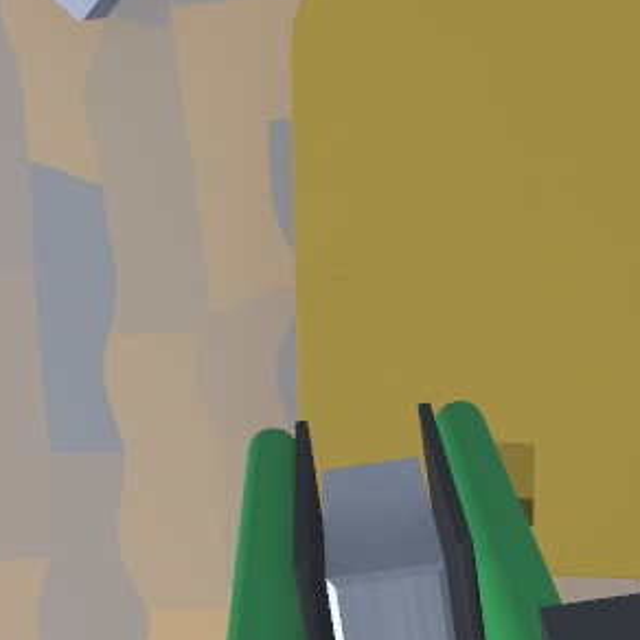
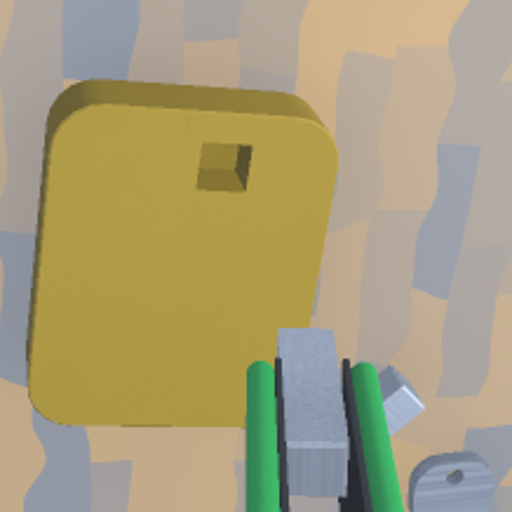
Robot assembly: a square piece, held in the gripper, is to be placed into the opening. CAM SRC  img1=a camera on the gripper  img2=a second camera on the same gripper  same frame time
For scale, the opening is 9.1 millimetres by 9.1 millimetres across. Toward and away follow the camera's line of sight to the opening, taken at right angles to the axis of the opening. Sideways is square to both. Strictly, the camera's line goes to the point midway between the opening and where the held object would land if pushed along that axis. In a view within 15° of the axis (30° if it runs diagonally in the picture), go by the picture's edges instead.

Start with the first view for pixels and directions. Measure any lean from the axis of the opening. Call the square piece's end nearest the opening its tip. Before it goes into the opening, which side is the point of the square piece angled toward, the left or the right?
It's angled toward the left.
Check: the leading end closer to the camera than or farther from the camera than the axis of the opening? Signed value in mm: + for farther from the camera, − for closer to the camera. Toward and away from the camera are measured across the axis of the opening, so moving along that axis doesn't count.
-7.3
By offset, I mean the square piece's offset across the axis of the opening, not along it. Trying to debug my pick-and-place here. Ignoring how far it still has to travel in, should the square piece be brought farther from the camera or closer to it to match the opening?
Farther
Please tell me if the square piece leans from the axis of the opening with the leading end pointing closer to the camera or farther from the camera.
farther
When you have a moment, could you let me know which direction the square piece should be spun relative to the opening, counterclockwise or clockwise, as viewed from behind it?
Clockwise
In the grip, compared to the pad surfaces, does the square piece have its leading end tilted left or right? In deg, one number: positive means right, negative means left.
0.0
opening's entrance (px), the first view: (491, 483)
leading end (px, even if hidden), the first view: (376, 507)
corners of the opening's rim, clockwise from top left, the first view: (449, 440), (534, 443), (533, 525), (448, 522)
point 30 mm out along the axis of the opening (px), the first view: (460, 575)
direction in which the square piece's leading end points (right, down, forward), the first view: [-0.04, -0.29, 0.96]
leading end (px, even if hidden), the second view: (304, 350)
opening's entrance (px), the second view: (224, 167)
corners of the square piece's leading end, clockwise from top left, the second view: (281, 329), (329, 330), (327, 371), (280, 370)
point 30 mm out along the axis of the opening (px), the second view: (259, 246)
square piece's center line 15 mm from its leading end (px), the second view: (310, 410)
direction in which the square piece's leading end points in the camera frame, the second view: [0.02, -0.33, 0.94]
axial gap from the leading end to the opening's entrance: 42.9 mm
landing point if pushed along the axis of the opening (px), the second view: (247, 220)
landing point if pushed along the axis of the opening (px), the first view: (439, 389)
